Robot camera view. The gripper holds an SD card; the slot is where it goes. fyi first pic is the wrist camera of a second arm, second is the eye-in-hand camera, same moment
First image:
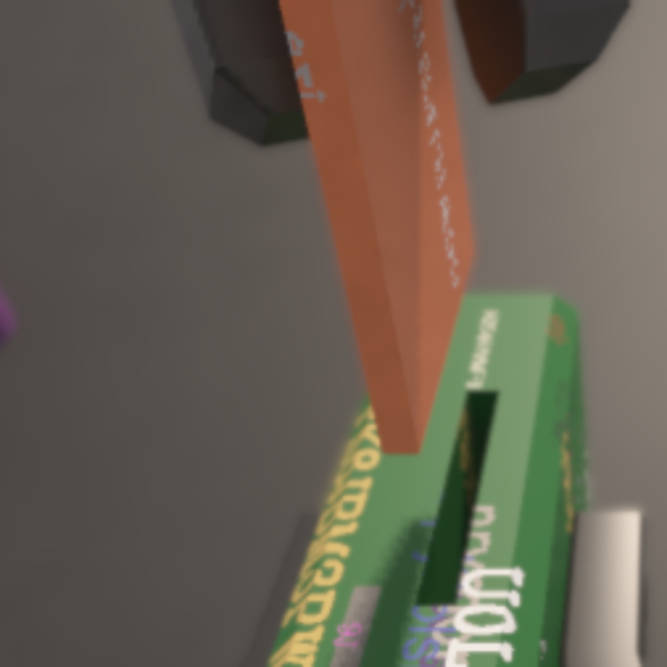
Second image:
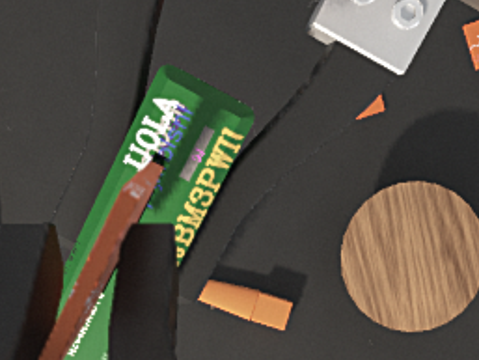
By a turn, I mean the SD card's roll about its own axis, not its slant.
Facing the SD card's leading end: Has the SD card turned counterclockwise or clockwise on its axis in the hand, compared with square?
Counterclockwise
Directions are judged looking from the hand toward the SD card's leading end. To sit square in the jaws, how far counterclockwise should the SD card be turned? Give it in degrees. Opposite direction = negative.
27.8
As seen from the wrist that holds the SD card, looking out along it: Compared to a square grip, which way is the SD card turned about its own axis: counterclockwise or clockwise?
Clockwise
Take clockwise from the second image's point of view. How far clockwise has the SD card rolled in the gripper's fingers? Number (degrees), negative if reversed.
27.8
